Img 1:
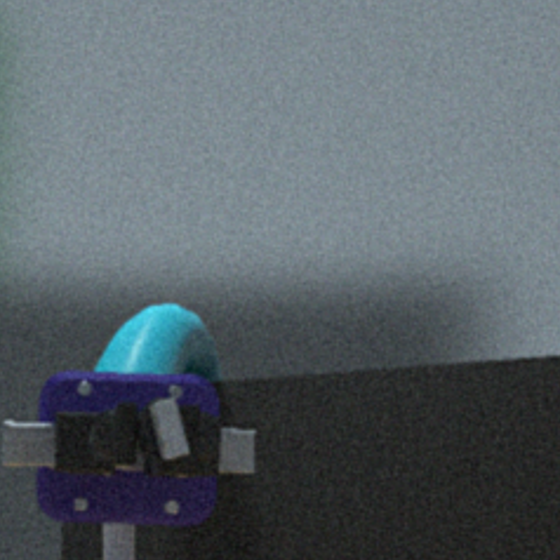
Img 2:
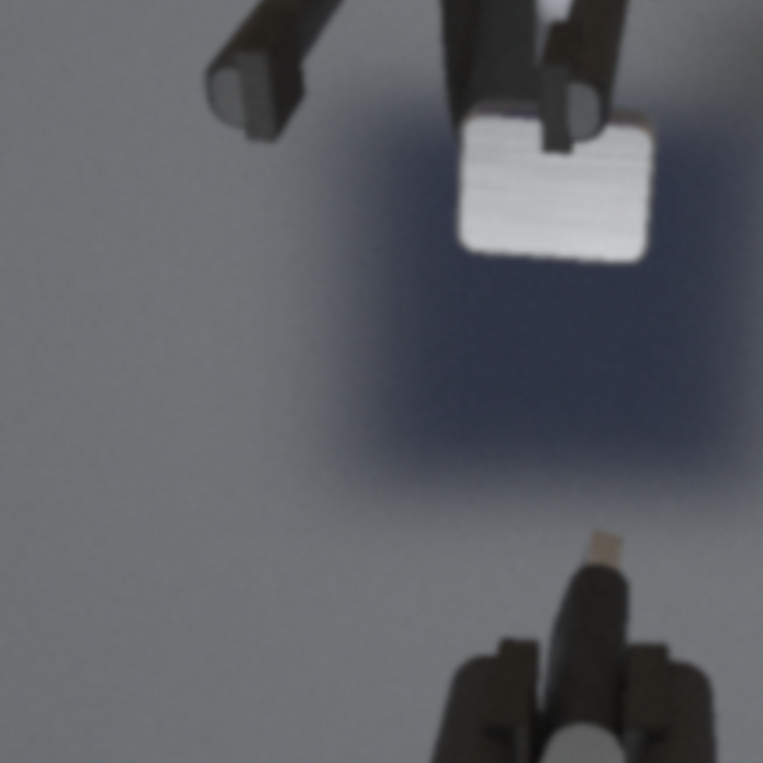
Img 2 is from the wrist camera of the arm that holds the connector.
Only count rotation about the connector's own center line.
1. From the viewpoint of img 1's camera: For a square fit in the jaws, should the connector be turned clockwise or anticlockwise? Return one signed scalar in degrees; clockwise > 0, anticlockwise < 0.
16
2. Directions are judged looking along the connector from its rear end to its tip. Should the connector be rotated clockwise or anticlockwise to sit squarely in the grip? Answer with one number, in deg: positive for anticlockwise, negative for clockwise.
16
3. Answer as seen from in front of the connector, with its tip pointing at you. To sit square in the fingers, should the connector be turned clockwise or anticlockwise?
Clockwise
